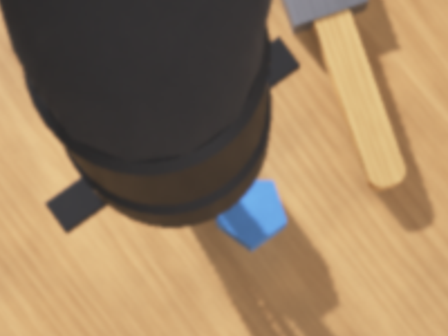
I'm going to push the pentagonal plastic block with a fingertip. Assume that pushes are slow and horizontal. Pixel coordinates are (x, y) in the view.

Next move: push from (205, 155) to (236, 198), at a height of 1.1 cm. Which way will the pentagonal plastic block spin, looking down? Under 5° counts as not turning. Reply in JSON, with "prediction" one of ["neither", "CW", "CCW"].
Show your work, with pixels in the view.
In the view, it goes mostly down.
The center of mass is at (251, 213).
The push's line passes through the center of mass.
Pushing down, through the center of mass, slides it with almost no turn.
Answer: {"prediction": "neither"}
